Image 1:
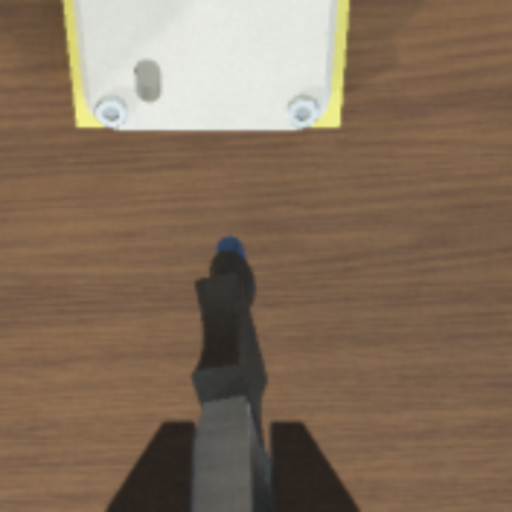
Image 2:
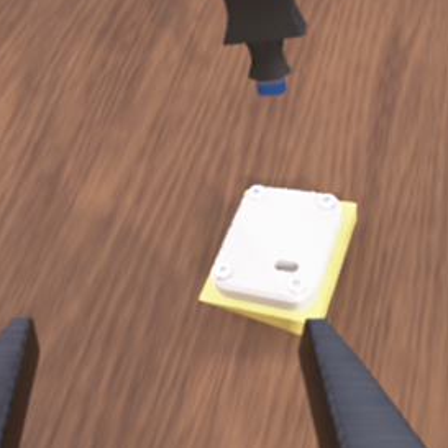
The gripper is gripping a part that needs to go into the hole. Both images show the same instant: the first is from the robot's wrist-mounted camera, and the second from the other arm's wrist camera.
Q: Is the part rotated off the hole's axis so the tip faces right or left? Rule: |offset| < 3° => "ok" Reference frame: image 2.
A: ok

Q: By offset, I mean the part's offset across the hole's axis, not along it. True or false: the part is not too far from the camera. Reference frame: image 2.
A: False

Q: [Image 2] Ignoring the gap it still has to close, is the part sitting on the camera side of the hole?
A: No

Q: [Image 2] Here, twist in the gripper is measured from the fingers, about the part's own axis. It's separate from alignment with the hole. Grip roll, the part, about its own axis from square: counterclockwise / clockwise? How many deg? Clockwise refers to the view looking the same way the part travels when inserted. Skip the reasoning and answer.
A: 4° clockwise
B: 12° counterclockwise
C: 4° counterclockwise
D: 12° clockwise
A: B

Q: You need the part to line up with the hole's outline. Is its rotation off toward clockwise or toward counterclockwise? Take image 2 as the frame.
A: It's off toward counterclockwise.

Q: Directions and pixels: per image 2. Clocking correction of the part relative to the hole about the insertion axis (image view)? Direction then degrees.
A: CW 12 deg

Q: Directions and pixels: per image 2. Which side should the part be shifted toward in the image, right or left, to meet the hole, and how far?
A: Left, 4.0 mm

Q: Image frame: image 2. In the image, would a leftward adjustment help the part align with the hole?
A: Yes
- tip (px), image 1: (232, 256)
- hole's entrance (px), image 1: (148, 80)
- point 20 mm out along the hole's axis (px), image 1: (141, 135)
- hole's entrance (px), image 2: (286, 266)
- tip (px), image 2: (272, 91)
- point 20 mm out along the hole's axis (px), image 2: (279, 229)
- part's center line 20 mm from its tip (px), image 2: (262, 24)
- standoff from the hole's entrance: 59.5 mm
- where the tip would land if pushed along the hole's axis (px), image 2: (292, 228)
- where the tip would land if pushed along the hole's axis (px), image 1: (232, 67)
